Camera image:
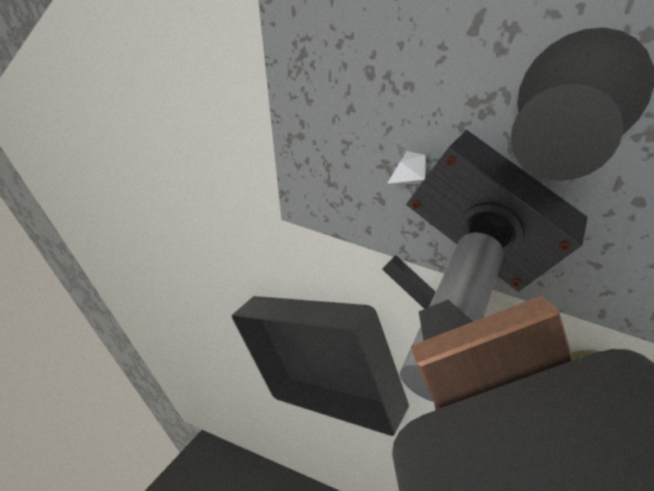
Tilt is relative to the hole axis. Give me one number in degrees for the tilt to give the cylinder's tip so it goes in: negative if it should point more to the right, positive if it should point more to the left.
-4.7°
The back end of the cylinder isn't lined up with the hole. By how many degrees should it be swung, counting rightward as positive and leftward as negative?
-4.7°
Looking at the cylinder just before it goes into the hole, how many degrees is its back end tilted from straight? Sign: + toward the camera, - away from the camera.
-7.1°
